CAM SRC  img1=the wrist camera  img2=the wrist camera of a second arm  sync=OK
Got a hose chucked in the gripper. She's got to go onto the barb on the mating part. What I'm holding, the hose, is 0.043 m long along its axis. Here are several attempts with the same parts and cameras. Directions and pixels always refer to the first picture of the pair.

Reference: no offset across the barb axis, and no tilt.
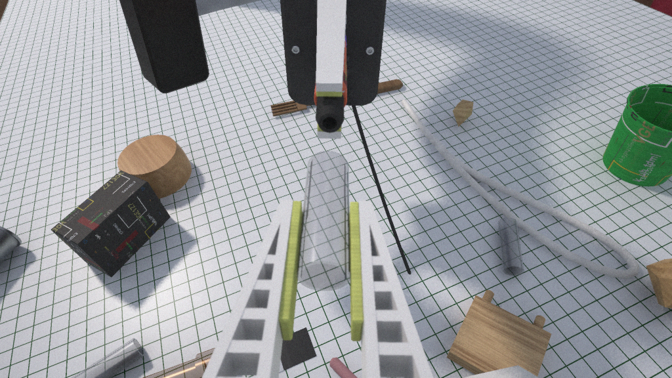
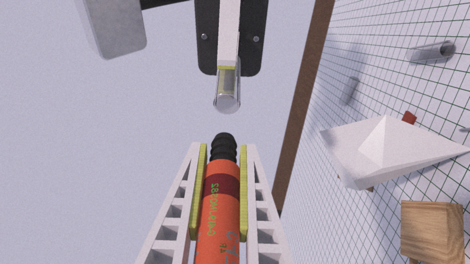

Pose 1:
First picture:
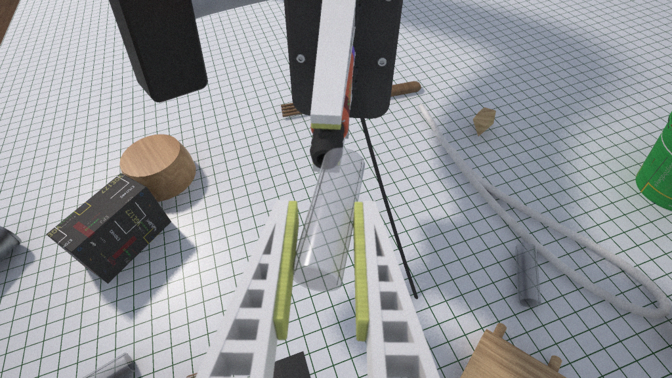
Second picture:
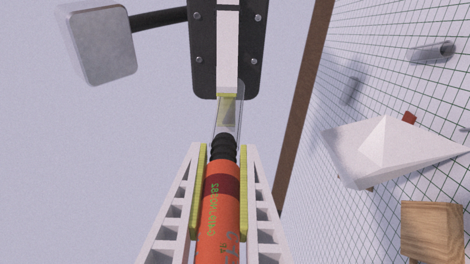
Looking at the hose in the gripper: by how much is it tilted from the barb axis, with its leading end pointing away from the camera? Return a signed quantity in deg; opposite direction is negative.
-4
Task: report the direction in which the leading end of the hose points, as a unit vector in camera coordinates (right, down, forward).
[0.19, -0.75, 0.63]

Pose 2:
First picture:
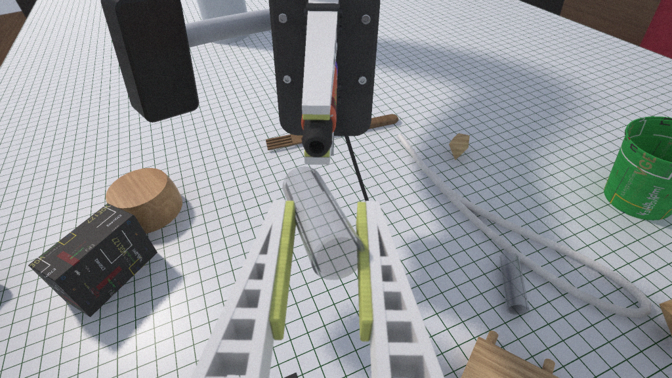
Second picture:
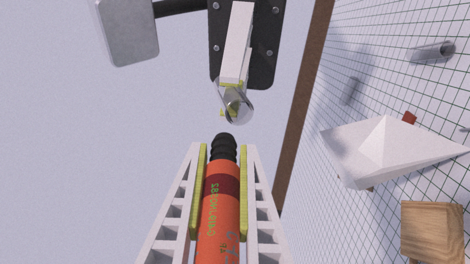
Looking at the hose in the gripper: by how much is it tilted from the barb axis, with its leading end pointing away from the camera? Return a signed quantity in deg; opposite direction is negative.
14
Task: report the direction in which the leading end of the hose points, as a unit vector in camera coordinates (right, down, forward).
[-0.28, -0.43, 0.86]

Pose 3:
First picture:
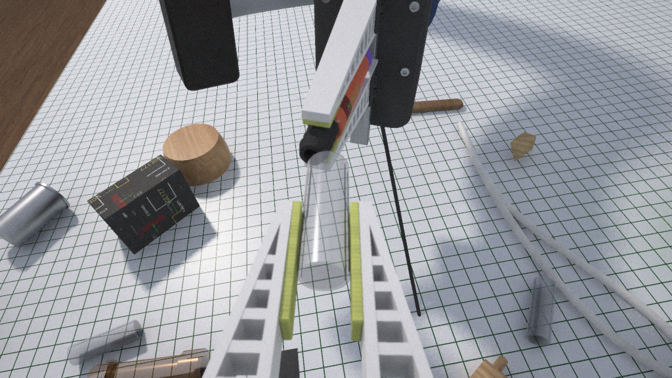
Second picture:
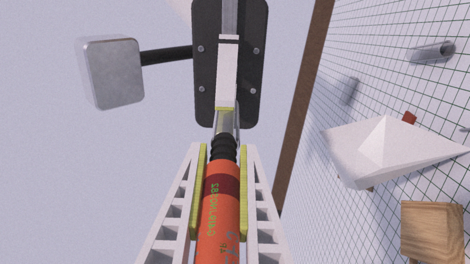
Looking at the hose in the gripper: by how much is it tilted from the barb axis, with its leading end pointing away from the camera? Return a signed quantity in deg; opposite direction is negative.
5
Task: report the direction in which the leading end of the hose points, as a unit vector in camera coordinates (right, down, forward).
[0.01, -0.70, 0.72]

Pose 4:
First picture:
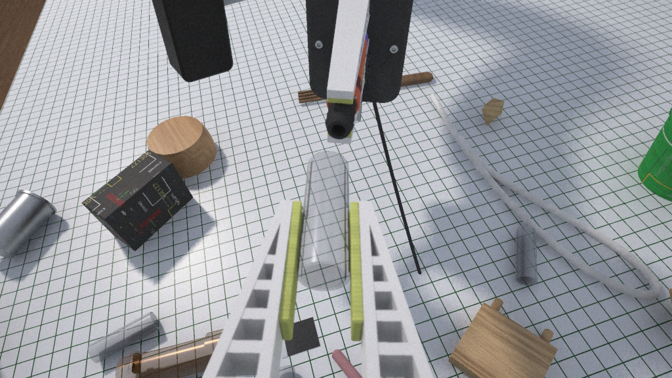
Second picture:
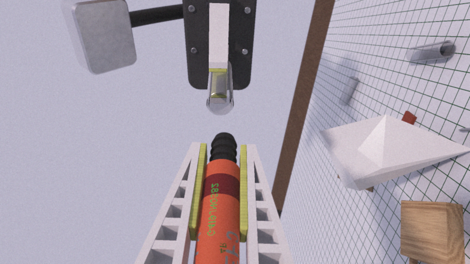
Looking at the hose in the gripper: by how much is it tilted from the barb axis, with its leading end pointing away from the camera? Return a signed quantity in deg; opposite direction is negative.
4
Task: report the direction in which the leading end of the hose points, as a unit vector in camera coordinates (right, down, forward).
[0.01, -0.70, 0.72]
